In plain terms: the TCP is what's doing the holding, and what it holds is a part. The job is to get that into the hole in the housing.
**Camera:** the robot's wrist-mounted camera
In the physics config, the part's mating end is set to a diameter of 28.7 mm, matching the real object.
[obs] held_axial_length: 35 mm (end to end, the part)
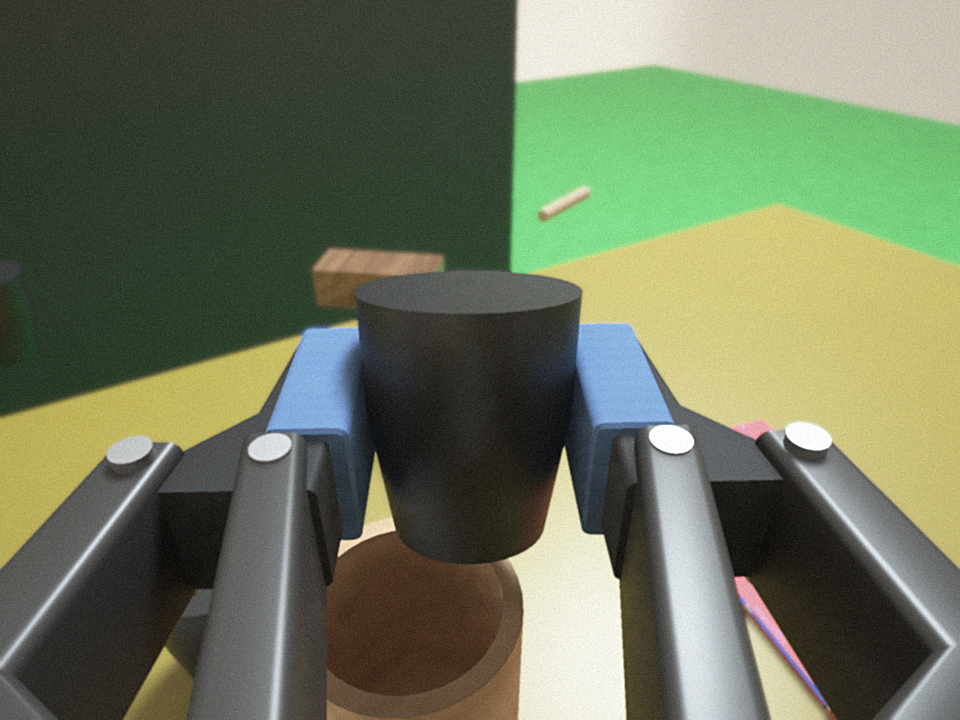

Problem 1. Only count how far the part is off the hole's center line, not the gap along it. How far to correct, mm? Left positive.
10 mm
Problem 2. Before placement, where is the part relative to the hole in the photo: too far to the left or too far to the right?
It's too far to the right.
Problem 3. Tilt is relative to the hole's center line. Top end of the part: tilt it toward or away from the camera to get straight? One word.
toward
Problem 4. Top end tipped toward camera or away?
away
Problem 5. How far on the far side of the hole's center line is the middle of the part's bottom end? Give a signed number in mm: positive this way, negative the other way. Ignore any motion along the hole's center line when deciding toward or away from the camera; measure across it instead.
5
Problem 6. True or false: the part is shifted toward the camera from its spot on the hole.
False
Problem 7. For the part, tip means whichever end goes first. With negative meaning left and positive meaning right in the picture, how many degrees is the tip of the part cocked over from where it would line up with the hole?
-1.7°
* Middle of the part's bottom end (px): (469, 520)
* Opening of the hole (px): (406, 602)
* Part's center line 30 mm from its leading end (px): (468, 326)
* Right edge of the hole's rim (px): (502, 594)
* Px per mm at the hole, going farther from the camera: 5.6
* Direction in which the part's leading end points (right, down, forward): [0.00, 0.96, 0.29]
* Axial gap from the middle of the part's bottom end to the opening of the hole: 11 mm
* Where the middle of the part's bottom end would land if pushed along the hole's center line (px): (470, 571)
